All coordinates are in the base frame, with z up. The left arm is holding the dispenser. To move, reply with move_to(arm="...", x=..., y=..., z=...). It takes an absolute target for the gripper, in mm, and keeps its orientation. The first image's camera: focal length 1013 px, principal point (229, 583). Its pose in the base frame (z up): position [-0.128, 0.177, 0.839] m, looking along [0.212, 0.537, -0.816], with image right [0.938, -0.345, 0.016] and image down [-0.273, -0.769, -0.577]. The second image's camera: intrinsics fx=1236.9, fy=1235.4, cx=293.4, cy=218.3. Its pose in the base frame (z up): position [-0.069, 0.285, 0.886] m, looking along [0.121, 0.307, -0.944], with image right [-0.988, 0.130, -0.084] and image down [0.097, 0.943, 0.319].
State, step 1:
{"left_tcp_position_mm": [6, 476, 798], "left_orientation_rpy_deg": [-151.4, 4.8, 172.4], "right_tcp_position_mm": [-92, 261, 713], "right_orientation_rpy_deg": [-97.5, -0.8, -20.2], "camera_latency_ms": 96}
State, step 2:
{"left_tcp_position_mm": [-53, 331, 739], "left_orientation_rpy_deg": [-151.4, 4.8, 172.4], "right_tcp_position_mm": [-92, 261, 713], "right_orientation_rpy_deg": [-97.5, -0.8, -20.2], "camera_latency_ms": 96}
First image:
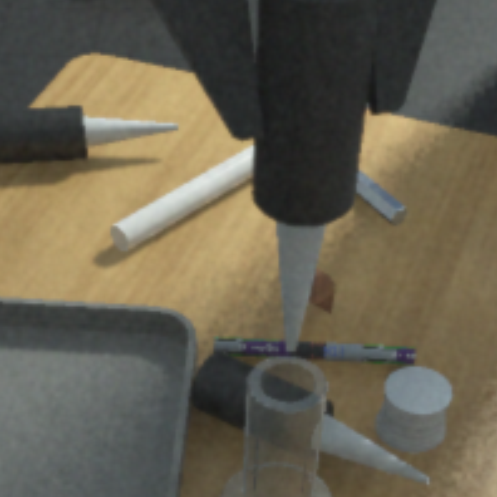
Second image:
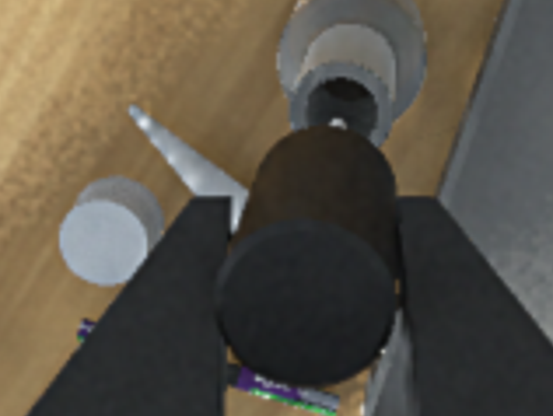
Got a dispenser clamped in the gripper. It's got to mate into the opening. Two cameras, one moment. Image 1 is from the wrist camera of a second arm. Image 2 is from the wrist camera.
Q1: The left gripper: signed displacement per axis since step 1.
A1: [-59, -145, -59]

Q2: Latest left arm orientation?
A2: [-151.4, 4.8, 172.4]
